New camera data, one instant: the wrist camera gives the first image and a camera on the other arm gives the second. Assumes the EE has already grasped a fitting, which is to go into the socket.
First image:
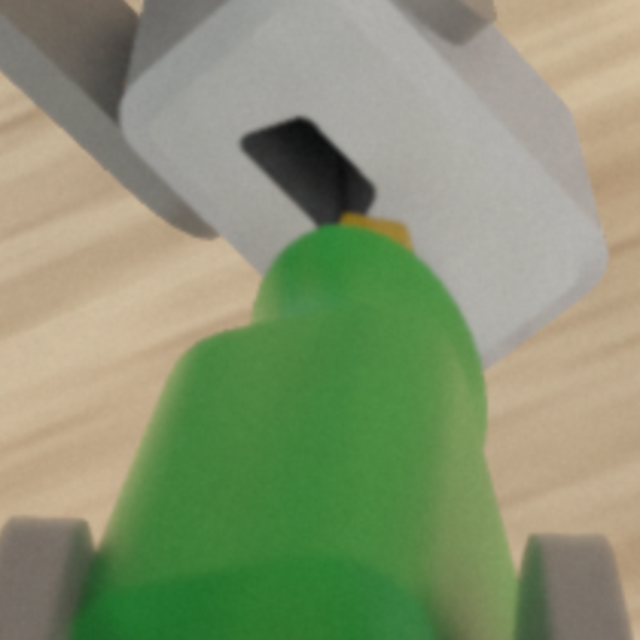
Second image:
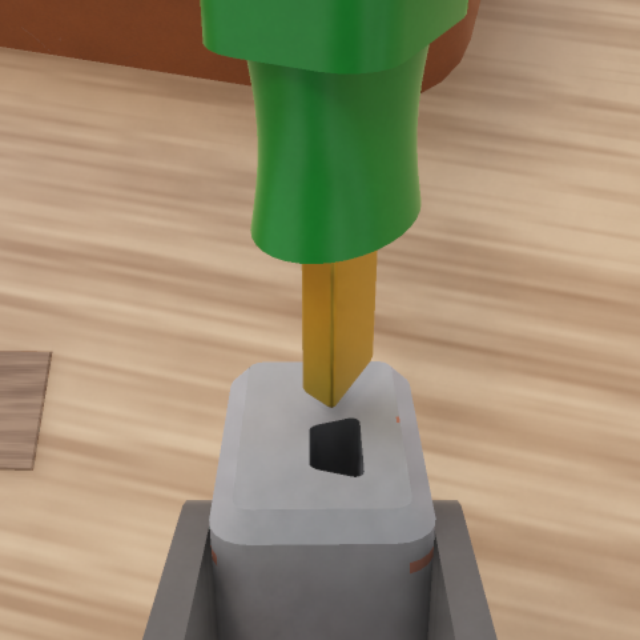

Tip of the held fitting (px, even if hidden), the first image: (389, 274)
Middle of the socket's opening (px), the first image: (315, 175)
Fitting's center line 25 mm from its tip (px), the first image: (361, 418)
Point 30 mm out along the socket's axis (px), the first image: (313, 377)
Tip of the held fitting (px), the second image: (335, 377)
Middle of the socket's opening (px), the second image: (335, 446)
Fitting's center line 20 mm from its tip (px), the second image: (338, 209)
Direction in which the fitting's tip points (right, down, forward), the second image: [-0.01, 0.80, 0.60]
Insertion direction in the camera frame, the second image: [0.00, 0.88, 0.48]
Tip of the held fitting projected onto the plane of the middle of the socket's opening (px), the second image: (335, 407)
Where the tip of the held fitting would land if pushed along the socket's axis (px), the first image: (388, 252)

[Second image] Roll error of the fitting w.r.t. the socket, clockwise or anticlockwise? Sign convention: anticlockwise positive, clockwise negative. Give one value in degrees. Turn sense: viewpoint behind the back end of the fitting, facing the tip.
-26

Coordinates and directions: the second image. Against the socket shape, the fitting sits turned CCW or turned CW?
CW

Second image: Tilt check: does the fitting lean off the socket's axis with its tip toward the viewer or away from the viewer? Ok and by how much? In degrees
8° away

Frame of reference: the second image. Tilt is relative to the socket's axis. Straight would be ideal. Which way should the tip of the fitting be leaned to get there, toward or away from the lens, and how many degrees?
Toward the lens, 8°

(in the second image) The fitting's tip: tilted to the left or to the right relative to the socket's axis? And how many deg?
1° left

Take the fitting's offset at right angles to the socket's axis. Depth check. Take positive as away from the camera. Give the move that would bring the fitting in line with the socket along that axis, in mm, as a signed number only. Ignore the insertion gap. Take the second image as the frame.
-8.4

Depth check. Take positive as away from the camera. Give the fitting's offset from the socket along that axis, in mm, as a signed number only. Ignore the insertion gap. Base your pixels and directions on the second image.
+8.4
